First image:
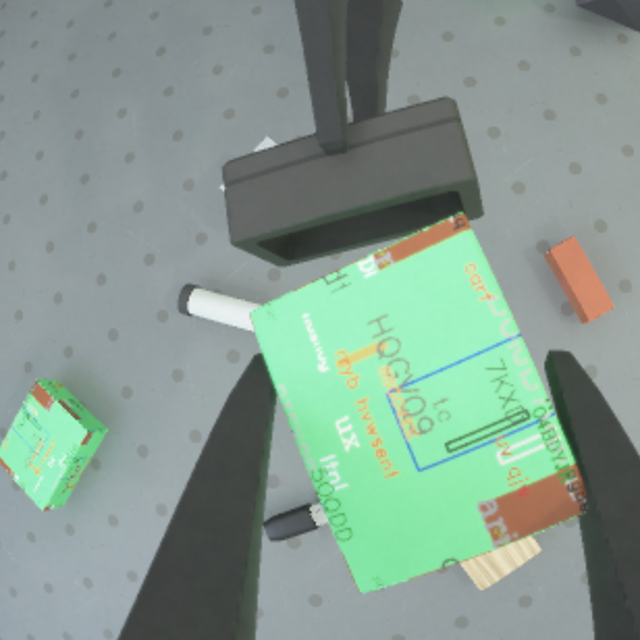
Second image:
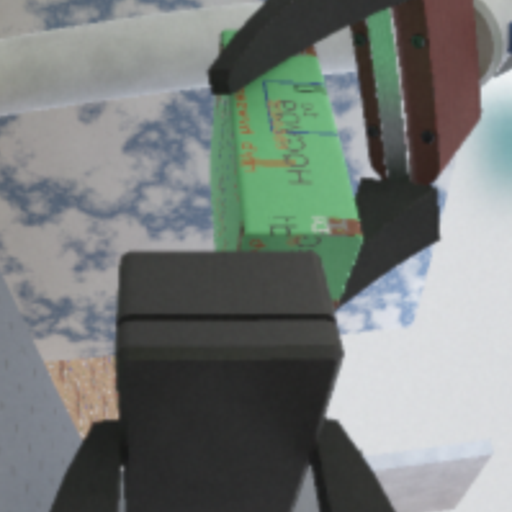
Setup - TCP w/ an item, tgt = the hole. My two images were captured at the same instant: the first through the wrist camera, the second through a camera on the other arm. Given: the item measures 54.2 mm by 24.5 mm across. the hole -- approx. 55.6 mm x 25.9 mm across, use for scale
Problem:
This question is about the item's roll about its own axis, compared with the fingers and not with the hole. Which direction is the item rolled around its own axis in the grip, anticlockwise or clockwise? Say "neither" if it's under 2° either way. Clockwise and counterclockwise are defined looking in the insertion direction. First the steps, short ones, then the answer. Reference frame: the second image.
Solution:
Across its leading end, its midline runs from (230, 309) to (336, 309)
Square in the fingers, that would run from (231, 317) to (337, 301)
So it's rolled about 16° anticlockwise
Answer: anticlockwise
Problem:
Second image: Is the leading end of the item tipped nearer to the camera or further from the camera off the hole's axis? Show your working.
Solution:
Leading end at (284, 309)
50 mm back along its center line: (263, 152)
If it were straight, that would be at (259, 181)
The difference has a component of 29.7 px nearer to the camera
At about 2.99 px/mm, that's 29.7 / 2.99 = 9.9 mm
Its tail end leans asin(9.9 / 50) = 11° that way, so its leading end points further from the camera
Answer: further
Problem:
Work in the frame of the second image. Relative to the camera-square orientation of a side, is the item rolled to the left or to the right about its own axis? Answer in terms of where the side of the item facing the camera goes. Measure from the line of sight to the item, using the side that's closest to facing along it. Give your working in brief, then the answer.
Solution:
Across its leading end, its midline runs from (230, 309) to (336, 309)
Square to the camera, that would run from (230, 316) to (337, 303)
So it's rolled about 13° to the right
Answer: right
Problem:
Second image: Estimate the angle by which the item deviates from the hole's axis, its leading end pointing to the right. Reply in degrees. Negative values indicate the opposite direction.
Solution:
-2
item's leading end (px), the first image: (364, 272)
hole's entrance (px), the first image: (364, 228)
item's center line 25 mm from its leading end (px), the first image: (404, 369)
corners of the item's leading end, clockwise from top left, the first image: (245, 313), (462, 210), (471, 236), (286, 322)
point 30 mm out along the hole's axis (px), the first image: (384, 335)
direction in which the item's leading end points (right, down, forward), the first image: [-0.37, -0.89, 0.25]
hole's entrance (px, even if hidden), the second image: (211, 369)
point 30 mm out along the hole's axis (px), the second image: (204, 272)
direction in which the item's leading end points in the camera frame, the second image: [0.00, 0.84, -0.54]
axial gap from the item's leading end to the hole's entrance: 16.1 mm
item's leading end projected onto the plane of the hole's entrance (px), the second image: (293, 364)
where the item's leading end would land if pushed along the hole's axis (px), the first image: (352, 210)
